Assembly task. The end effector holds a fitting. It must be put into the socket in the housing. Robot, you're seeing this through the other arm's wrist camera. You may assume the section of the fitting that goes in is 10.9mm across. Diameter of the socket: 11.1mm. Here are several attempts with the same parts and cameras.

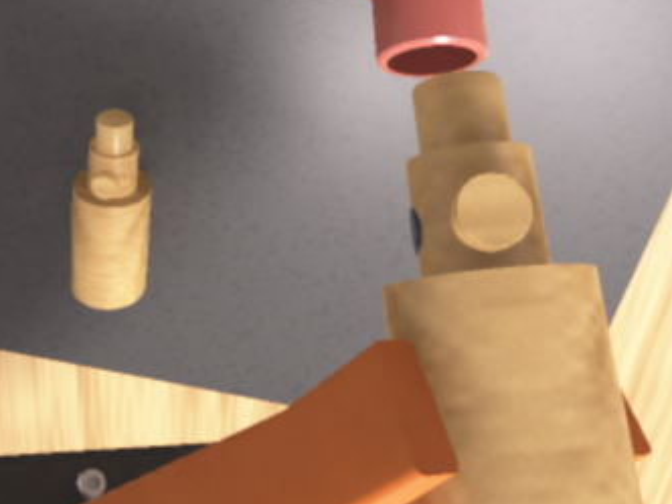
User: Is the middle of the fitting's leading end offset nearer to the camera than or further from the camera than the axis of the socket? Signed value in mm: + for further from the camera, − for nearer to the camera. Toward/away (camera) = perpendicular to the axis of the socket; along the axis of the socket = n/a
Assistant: 1
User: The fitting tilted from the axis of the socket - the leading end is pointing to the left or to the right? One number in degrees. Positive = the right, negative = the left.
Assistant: -3
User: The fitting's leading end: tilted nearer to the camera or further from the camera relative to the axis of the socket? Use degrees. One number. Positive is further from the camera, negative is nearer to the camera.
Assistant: -1
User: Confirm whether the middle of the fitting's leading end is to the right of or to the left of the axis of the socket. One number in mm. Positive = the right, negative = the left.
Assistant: 3
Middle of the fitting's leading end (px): [455, 84]
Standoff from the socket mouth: 3 mm

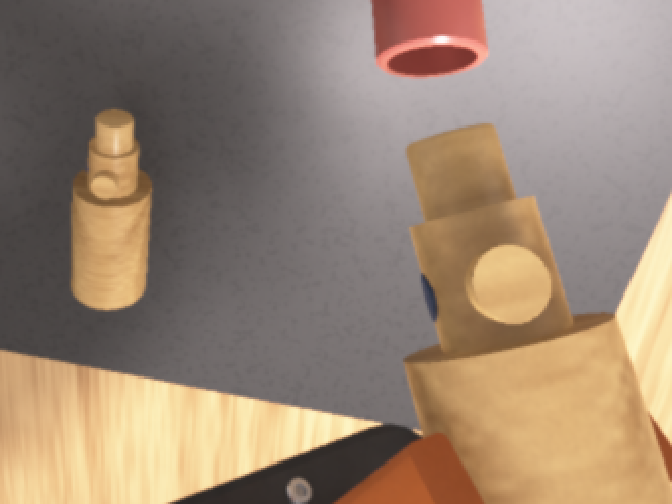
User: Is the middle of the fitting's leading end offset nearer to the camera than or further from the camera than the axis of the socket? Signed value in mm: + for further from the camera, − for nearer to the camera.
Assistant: -1
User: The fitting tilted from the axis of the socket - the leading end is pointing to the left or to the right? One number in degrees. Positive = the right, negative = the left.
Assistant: -10
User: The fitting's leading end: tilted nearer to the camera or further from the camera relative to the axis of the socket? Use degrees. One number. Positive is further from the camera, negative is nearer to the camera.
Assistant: -8
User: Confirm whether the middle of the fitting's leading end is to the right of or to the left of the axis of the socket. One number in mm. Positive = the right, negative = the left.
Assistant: 1
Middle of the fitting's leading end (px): [449, 136]
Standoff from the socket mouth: 10 mm

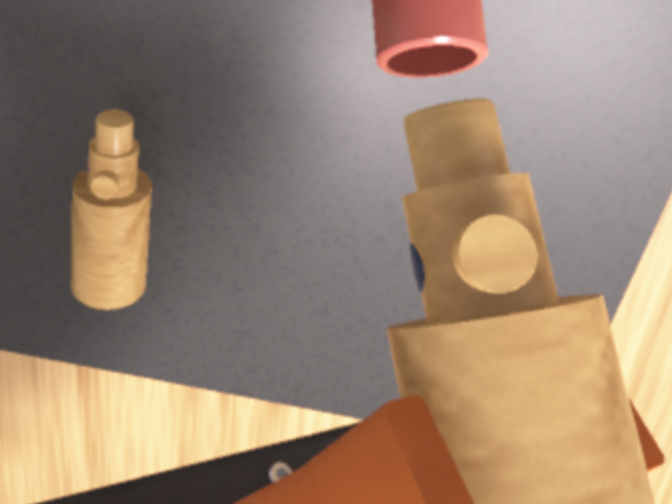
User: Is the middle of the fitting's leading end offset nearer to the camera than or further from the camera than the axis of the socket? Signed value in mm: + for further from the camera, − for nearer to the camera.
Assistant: -1
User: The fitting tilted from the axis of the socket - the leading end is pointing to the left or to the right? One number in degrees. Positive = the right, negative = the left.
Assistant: -6
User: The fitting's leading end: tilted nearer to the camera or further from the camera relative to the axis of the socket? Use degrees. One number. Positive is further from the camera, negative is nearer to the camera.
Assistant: -7
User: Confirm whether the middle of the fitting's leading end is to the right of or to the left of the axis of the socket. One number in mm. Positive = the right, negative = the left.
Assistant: 1
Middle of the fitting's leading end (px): [447, 110]
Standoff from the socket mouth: 7 mm

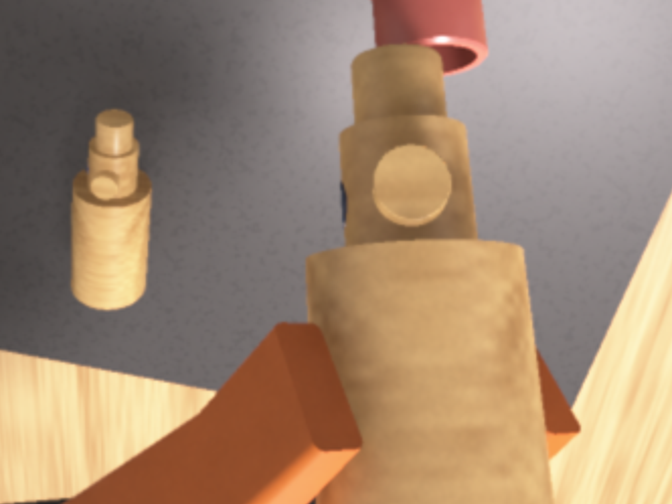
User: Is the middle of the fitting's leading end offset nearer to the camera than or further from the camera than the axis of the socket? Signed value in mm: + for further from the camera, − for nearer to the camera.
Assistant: -3
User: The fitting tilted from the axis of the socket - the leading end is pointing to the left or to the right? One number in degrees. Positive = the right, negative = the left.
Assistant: 0
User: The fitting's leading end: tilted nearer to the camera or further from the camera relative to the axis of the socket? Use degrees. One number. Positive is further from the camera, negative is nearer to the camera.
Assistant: 0
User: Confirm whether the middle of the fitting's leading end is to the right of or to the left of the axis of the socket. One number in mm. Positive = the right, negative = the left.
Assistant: -4
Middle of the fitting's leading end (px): [395, 59]
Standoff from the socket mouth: 1 mm

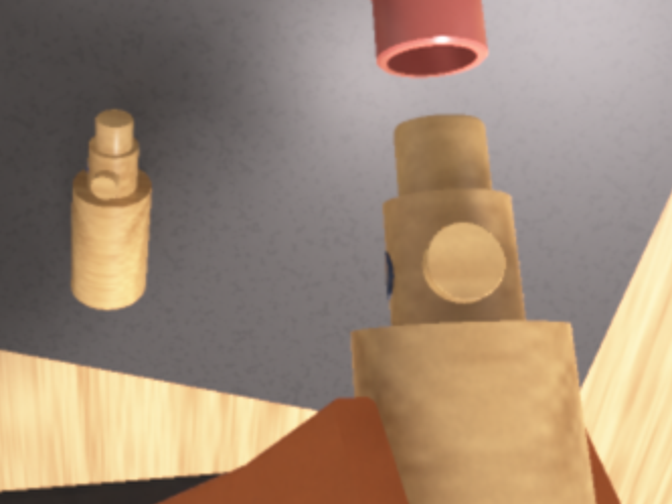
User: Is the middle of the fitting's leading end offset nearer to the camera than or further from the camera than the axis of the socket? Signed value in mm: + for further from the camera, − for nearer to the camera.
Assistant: 0
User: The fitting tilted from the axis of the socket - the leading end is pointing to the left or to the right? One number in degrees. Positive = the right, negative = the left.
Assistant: 0
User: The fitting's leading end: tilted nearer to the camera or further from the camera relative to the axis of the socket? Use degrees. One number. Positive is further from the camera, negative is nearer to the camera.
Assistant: 0
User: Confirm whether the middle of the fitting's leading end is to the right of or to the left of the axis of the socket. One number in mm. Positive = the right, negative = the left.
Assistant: 0
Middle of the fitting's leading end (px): [438, 126]
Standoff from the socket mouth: 8 mm
